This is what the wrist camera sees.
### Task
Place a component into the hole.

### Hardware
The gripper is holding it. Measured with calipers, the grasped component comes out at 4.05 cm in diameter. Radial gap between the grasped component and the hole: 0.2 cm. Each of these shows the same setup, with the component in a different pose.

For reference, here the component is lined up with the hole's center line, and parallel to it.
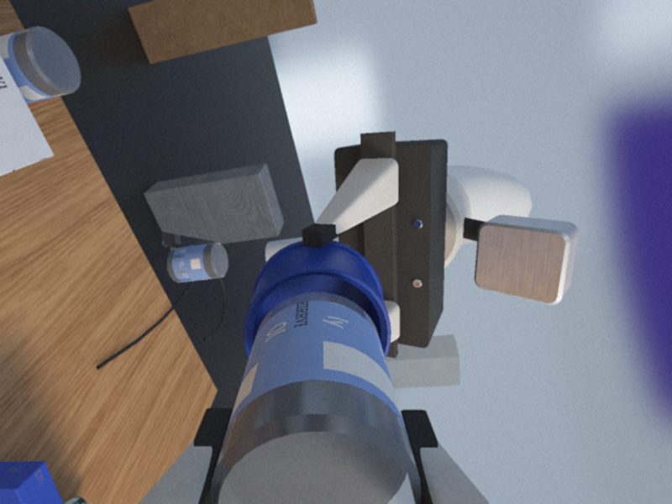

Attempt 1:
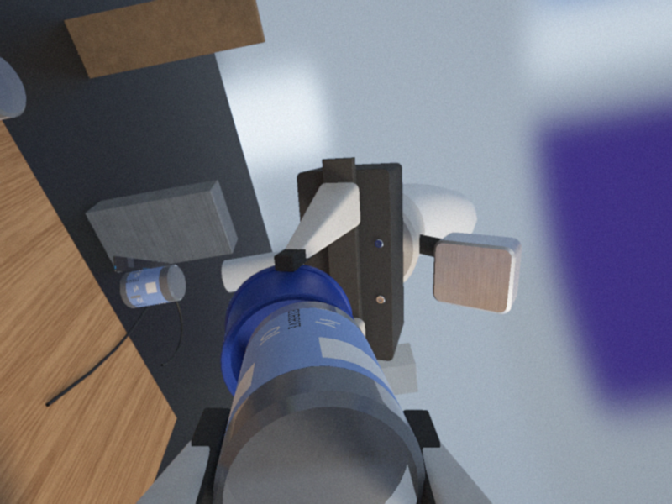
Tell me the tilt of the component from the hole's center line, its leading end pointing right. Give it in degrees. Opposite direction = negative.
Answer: 2
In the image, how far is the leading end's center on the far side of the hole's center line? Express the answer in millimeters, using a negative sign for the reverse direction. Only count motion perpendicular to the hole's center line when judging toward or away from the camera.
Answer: -5
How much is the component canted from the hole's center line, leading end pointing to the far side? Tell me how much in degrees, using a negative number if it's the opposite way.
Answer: 5
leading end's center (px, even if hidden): (307, 358)
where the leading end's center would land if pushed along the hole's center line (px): (305, 345)
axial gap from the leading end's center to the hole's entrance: 9 mm

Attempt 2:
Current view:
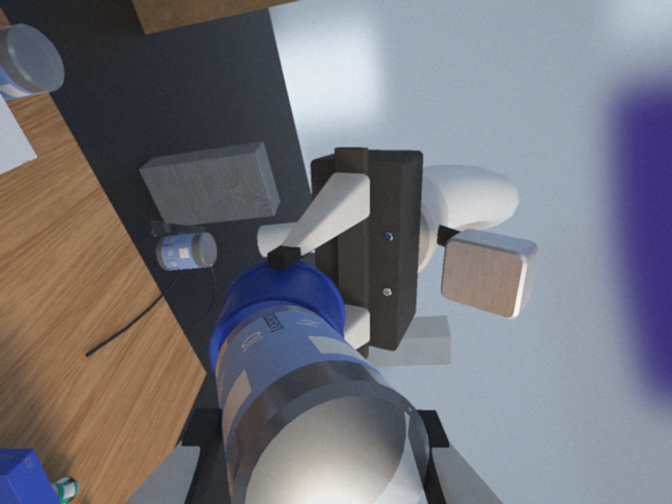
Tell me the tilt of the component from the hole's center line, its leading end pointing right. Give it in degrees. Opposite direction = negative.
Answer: -15
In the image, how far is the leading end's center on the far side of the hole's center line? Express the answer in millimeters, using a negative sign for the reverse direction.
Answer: -8
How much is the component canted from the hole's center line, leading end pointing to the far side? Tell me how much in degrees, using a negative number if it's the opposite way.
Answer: 16
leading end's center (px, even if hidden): (279, 363)
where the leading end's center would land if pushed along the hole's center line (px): (283, 337)
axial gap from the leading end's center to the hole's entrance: 15 mm

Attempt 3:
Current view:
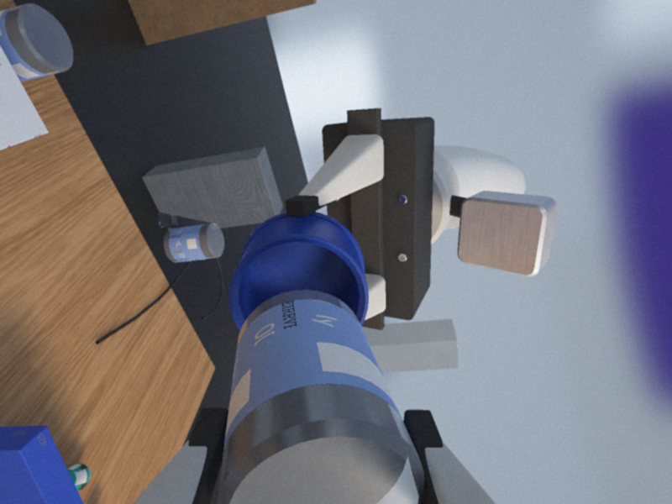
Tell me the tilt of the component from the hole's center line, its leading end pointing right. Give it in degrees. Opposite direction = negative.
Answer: -7
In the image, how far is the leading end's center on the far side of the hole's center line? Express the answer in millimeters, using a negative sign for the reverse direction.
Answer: 6
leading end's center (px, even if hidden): (300, 343)
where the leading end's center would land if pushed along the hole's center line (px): (303, 317)
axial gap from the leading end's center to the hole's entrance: 17 mm

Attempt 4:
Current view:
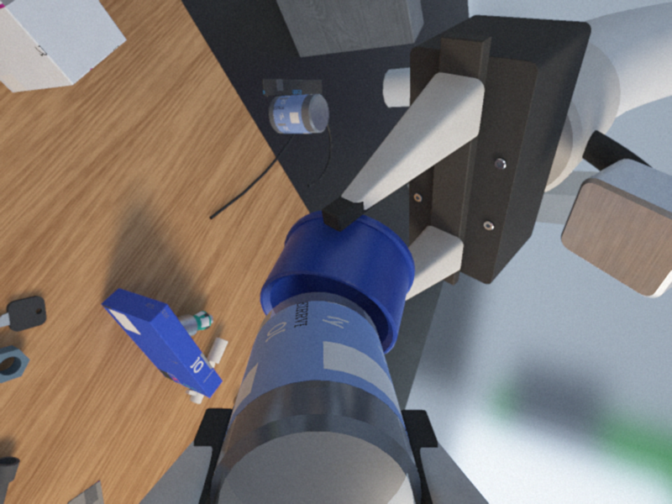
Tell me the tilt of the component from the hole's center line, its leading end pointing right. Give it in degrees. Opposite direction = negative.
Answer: -11
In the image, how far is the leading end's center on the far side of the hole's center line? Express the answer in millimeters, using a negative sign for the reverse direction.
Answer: -3
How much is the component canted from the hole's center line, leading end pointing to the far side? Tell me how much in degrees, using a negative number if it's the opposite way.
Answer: 32
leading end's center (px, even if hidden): (317, 346)
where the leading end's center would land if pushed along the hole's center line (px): (328, 317)
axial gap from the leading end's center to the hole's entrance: 12 mm

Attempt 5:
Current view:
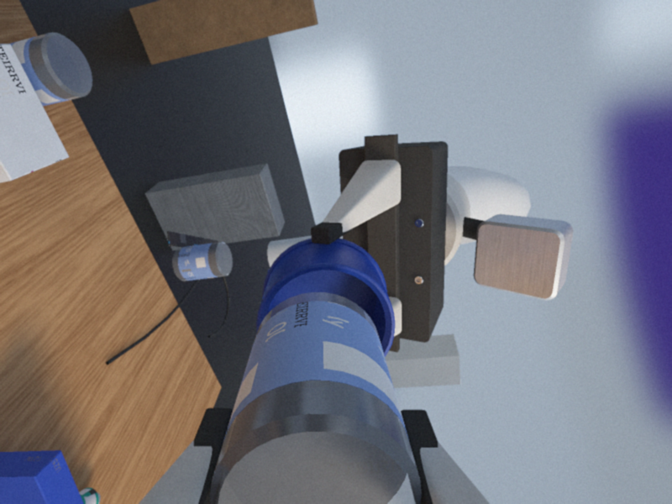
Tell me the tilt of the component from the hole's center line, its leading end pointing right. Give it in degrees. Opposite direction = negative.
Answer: 0
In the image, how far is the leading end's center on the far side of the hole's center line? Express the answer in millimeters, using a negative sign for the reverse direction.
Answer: -2
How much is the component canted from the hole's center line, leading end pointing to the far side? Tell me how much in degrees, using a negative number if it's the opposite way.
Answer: 0
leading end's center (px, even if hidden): (317, 346)
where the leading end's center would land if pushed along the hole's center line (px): (317, 325)
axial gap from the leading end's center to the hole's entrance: 14 mm

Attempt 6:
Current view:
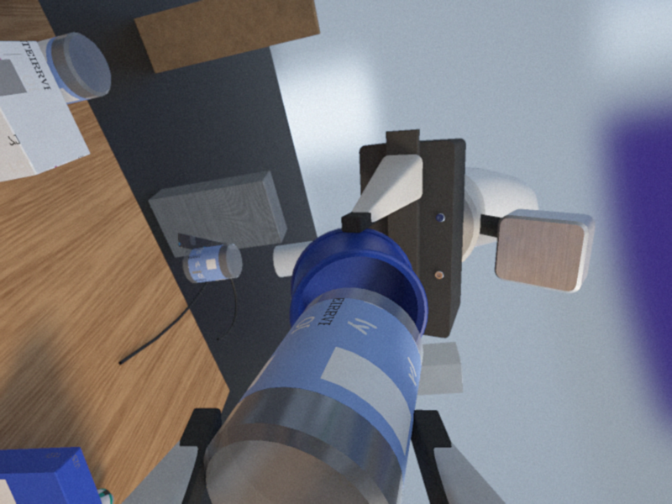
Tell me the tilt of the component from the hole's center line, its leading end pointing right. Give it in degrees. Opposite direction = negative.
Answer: 20
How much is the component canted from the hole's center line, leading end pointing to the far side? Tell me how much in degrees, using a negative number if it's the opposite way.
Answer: -2
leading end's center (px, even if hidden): (359, 340)
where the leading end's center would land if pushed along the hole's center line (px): (354, 317)
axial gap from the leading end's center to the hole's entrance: 18 mm

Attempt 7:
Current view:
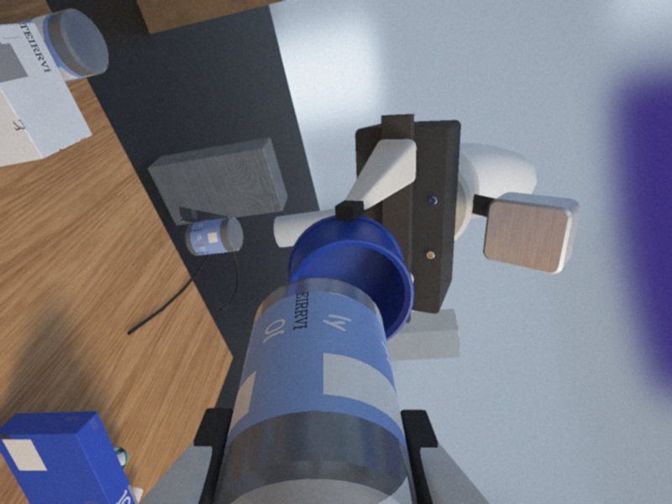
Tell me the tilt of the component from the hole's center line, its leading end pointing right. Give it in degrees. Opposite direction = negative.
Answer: 1
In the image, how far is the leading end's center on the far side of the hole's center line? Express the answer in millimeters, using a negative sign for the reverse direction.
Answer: -7
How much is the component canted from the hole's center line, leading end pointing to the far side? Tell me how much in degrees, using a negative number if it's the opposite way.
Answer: -10
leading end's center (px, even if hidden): (318, 325)
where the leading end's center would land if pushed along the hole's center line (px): (318, 285)
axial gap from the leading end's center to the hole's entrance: 29 mm
